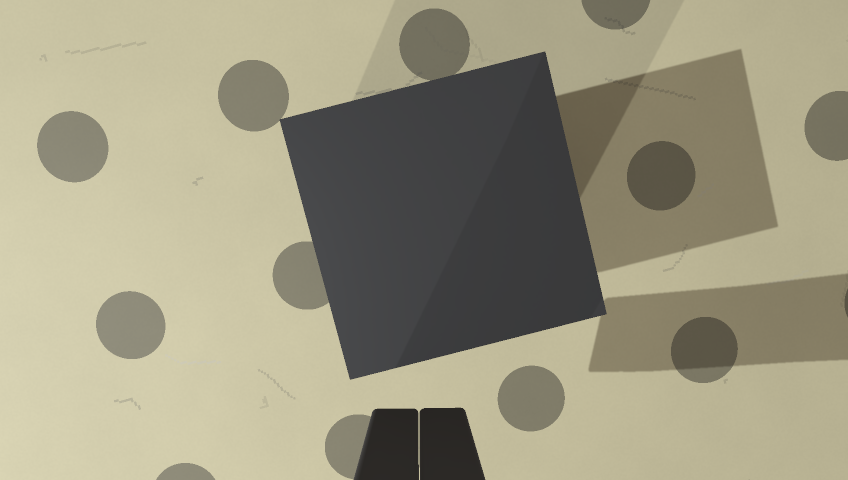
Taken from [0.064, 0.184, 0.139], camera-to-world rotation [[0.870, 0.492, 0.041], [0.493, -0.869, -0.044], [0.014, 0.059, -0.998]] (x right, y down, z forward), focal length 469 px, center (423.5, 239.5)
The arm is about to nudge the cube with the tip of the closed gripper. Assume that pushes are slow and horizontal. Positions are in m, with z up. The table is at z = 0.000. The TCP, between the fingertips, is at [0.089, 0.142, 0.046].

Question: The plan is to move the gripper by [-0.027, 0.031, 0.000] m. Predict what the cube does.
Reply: It slides, and turns clockwise by about 30° (seen from above).

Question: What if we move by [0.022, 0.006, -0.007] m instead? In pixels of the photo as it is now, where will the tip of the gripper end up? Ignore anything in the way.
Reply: [520, 464]

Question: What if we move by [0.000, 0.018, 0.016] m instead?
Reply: [473, 412]

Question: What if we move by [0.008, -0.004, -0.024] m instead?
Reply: [438, 436]

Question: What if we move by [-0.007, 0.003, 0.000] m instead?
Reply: [396, 427]
